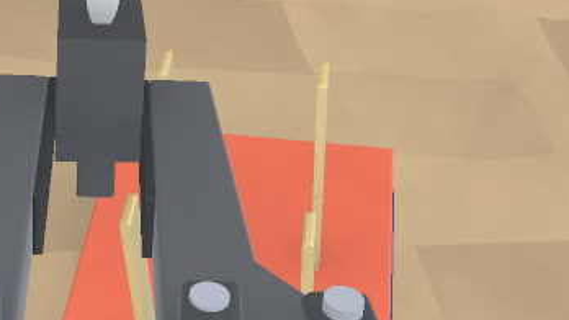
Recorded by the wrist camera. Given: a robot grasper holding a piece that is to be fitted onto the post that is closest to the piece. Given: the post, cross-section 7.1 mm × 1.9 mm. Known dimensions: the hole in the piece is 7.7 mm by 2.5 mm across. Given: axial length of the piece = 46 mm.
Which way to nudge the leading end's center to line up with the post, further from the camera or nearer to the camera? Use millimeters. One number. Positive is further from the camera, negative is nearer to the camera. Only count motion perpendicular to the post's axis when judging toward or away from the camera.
+1.8
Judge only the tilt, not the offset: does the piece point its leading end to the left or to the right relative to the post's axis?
left
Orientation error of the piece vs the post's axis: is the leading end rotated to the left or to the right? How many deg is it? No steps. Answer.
10° left
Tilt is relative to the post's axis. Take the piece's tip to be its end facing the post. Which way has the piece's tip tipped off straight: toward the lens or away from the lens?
Toward the lens, by 17°.
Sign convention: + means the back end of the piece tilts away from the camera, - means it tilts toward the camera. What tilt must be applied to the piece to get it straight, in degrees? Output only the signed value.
-17
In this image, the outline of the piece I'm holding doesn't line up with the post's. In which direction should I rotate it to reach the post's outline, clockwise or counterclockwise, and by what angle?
Clockwise, 15°.
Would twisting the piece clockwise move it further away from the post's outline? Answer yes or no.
No
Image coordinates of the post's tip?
(128, 208)
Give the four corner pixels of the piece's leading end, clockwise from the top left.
(76, 160), (112, 160), (114, 198), (76, 198)
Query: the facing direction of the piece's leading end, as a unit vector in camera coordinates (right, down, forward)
[-0.05, 0.91, 0.41]
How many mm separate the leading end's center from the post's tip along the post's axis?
11.7 mm
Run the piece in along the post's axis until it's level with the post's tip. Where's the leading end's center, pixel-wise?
(102, 221)
